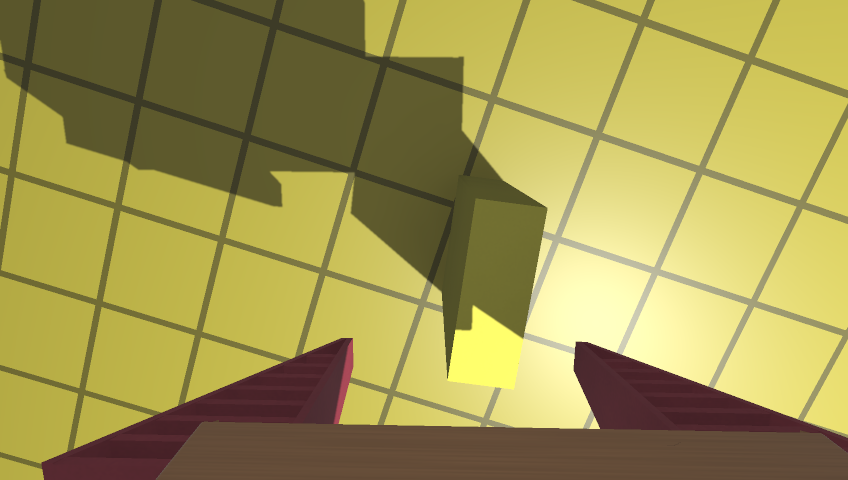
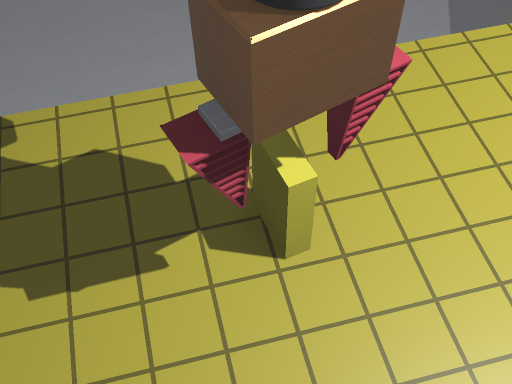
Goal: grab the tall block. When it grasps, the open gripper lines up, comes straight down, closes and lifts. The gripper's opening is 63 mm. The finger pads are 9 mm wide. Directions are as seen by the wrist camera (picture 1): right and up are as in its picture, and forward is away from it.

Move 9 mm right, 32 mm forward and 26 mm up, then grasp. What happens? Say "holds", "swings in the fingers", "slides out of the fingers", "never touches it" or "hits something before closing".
holds

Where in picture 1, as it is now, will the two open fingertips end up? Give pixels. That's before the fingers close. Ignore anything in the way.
[391, 257] and [571, 260]
